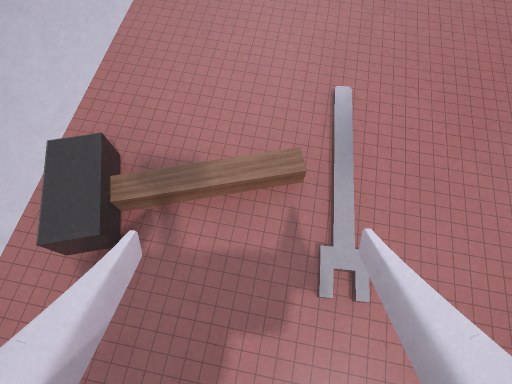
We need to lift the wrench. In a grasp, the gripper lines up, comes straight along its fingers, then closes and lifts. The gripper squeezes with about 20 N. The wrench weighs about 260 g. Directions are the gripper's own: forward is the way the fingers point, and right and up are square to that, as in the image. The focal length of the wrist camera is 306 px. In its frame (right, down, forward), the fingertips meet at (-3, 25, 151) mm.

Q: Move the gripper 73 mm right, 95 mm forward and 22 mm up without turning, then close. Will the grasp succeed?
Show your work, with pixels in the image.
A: Open fingertips: (276, 140) and (423, 138)
Their height above the table: 44 mm
Way in: clear.
Between the pads: nothing. They close 37 mm to the side of it.
Answer: No.
